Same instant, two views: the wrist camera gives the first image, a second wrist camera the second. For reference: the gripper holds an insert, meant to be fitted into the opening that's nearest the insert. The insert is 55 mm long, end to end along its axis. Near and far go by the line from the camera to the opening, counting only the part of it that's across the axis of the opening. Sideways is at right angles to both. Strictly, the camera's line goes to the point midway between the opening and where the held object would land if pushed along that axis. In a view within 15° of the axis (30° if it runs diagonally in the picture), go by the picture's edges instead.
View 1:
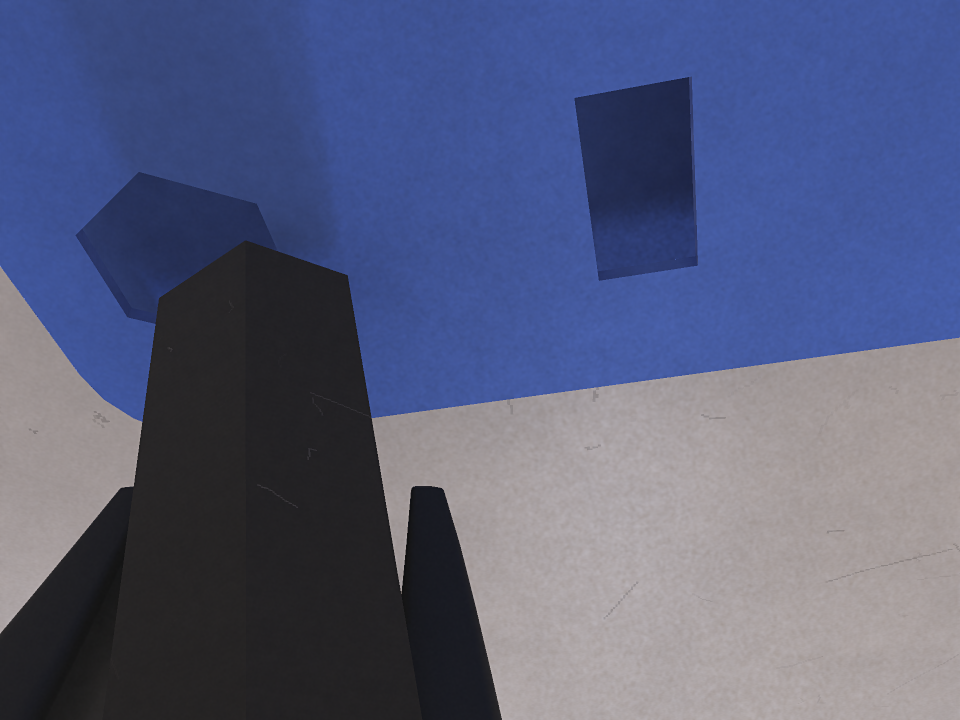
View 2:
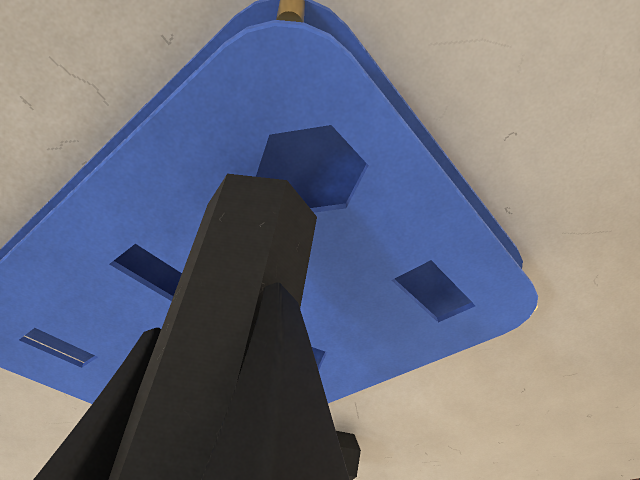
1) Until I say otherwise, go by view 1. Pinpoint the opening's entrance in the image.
(188, 263)
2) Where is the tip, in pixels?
(263, 329)
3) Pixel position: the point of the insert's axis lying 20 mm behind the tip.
(267, 450)
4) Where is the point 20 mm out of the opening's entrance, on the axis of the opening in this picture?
(141, 382)
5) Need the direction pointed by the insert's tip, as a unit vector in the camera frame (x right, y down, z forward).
[-0.21, -0.61, 0.76]
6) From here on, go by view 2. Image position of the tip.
(261, 210)
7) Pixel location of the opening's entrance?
(310, 173)
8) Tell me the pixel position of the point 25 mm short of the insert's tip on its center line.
(232, 317)
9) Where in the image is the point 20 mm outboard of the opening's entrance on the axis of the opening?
(308, 236)
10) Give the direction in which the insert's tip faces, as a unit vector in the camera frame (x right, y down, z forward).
[0.14, -0.80, 0.58]
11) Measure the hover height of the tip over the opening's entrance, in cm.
0.9
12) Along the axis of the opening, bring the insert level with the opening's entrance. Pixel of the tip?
(265, 184)
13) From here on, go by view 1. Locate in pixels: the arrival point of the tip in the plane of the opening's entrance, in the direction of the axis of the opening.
(277, 279)
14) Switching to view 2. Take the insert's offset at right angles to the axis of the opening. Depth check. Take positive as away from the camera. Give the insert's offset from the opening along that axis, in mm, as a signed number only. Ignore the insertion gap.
+4
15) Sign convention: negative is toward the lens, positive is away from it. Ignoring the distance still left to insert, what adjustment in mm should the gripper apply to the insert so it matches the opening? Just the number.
-4
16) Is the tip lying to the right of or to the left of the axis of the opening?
Left
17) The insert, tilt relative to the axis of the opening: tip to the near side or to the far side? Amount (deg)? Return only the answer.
11° to the near side
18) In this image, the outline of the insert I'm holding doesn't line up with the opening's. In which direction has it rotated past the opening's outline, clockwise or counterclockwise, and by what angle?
Clockwise, 11°.
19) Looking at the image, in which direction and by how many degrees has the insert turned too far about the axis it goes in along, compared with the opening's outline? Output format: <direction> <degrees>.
clockwise 11
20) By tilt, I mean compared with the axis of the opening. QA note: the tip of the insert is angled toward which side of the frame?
Right
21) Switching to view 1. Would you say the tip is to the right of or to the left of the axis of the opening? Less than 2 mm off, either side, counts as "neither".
Right
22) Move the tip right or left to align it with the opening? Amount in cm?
1.0 cm left
